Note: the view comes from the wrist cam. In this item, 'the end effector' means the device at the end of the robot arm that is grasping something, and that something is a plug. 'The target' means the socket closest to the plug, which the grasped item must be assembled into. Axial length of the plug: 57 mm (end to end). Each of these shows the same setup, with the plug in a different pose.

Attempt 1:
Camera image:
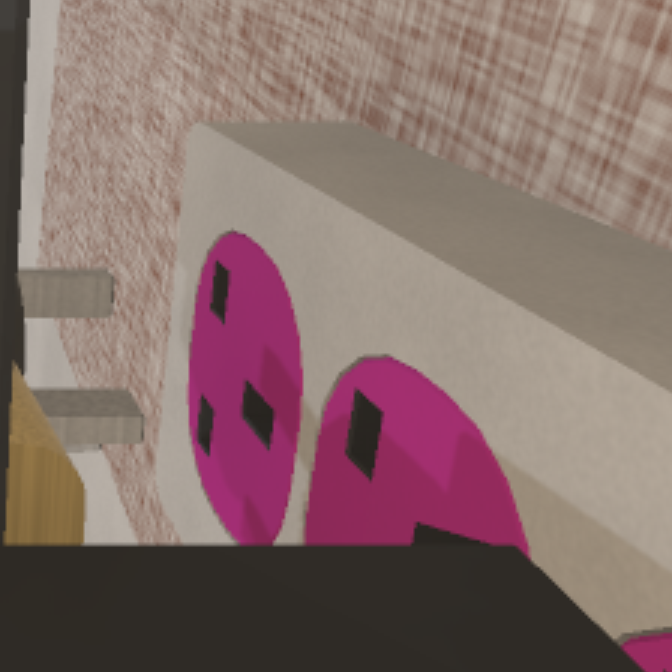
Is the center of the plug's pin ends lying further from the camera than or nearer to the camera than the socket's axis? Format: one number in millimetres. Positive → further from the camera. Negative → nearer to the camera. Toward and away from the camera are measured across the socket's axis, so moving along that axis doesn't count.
-0.1
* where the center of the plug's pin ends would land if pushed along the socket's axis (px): (236, 388)

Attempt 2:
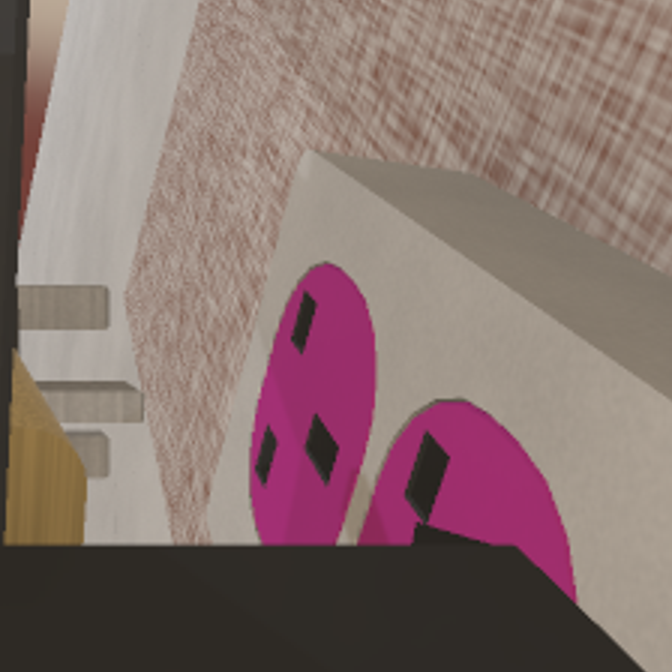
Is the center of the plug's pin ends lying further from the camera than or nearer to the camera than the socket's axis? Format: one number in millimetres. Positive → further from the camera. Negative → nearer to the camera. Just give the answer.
-0.1
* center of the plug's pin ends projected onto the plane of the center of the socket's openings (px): (303, 421)

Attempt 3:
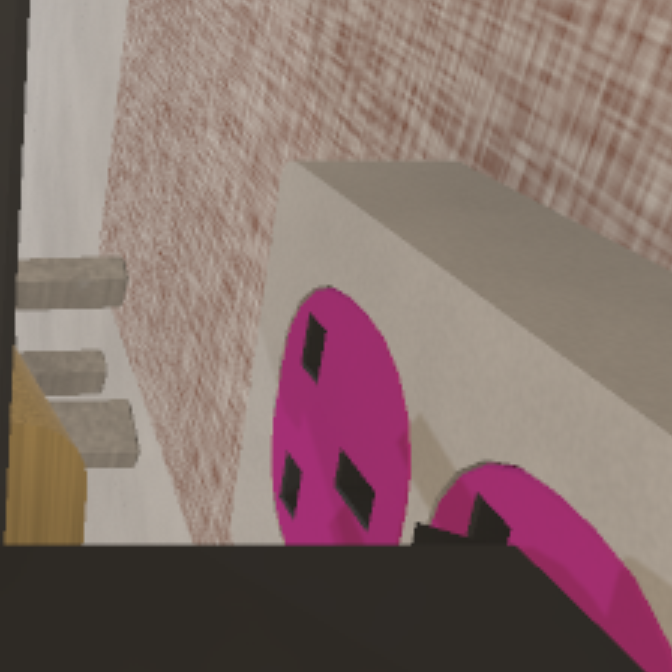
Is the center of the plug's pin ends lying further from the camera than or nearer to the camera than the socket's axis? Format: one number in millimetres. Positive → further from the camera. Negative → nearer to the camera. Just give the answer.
4.7
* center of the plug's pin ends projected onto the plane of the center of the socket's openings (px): (309, 387)

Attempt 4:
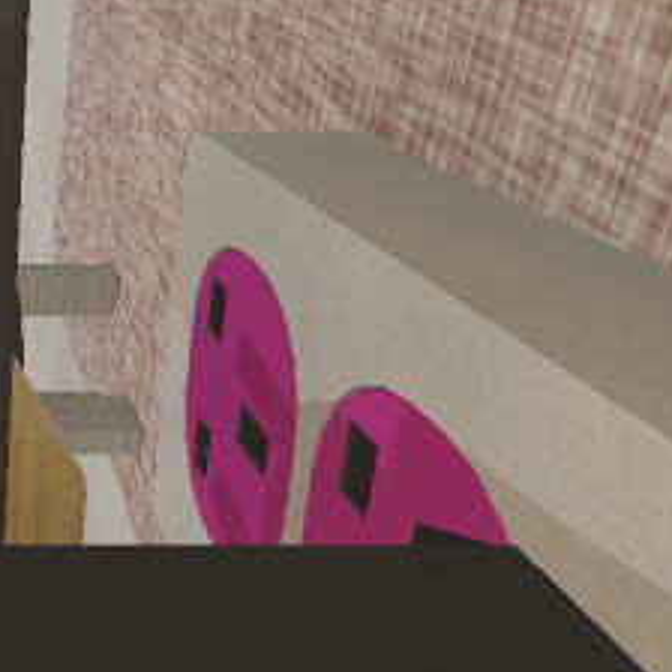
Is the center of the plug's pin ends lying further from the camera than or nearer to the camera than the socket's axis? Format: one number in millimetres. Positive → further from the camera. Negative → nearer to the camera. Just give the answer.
4.8
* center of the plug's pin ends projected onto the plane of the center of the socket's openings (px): (218, 391)

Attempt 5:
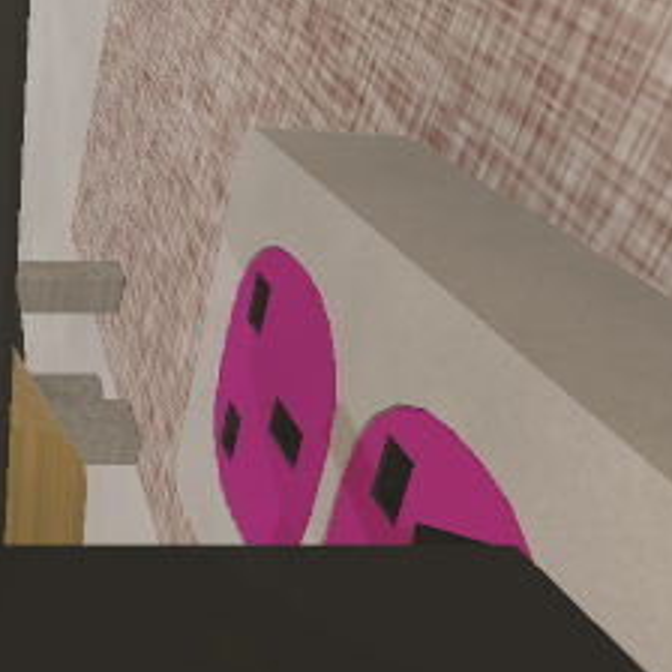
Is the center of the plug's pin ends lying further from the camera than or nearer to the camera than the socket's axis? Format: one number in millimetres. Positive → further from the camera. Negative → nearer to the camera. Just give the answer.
-2.0
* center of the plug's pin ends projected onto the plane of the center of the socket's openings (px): (271, 400)

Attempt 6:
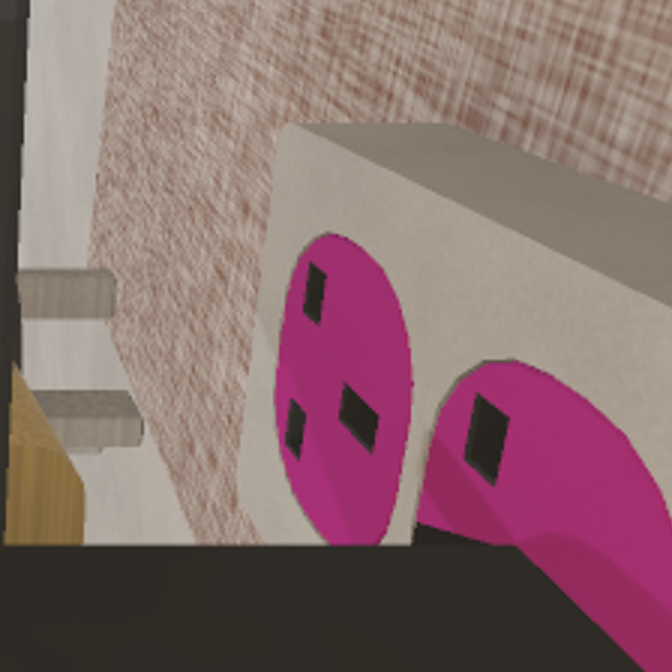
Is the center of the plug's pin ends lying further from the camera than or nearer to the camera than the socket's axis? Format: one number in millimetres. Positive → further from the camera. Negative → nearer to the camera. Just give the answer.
0.0
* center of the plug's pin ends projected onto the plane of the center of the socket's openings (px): (332, 391)
